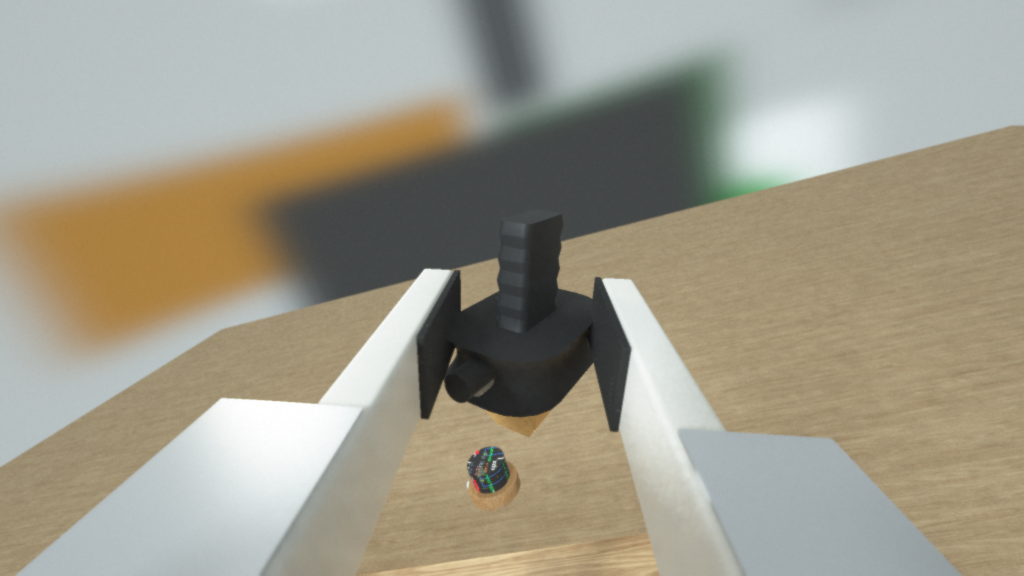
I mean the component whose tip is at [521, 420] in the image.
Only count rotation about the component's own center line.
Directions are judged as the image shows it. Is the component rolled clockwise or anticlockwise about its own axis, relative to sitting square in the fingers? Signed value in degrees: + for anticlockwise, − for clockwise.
-28
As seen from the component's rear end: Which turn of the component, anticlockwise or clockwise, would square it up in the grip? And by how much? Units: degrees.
28 degrees anticlockwise
